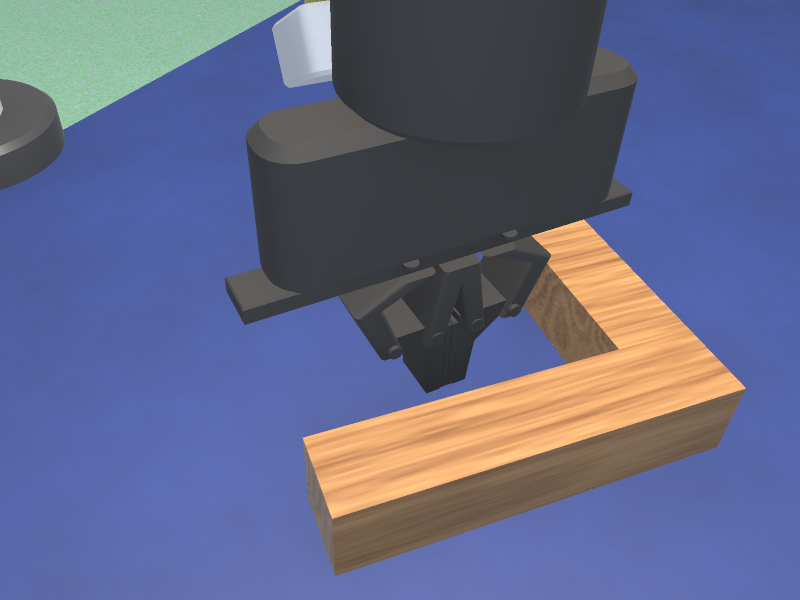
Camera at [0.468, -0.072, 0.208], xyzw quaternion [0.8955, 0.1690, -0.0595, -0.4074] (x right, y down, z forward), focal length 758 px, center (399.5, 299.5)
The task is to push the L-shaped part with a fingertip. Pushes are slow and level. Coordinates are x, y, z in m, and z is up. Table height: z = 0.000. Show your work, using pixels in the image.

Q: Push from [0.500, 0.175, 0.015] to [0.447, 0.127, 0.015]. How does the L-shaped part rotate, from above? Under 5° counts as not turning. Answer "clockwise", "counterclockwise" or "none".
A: Center of mass: [548, 369]
Path: [685, 305] to [522, 348]
Looking along the push, its line passes 0.013 m right of the center of mass.
Pushing on the right turns it counterclockwise.
Answer: counterclockwise
